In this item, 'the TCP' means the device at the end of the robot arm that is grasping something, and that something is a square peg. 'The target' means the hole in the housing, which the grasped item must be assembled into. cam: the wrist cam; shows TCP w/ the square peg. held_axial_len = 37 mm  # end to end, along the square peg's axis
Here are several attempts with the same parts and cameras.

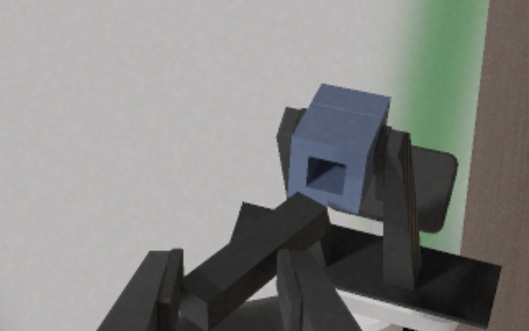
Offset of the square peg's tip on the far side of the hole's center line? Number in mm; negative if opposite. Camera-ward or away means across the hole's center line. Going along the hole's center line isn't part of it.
2

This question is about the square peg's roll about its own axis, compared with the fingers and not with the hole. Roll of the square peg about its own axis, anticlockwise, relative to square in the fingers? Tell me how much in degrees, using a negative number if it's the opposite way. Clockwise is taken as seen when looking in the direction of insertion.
0

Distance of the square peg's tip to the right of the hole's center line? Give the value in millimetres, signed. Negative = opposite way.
1

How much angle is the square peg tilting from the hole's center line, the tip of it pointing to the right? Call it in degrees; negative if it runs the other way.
20
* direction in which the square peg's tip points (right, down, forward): [0.65, -0.49, 0.58]

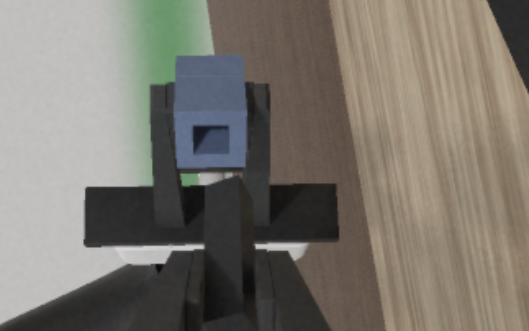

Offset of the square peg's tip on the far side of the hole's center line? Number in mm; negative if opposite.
-3

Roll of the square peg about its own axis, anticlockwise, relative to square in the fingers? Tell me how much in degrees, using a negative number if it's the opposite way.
23

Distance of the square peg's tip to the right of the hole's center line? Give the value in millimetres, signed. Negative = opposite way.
4

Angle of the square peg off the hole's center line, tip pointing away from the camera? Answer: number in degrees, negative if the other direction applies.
-2

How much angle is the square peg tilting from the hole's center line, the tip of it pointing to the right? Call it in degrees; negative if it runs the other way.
1
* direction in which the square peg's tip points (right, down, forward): [-0.03, -0.72, 0.70]
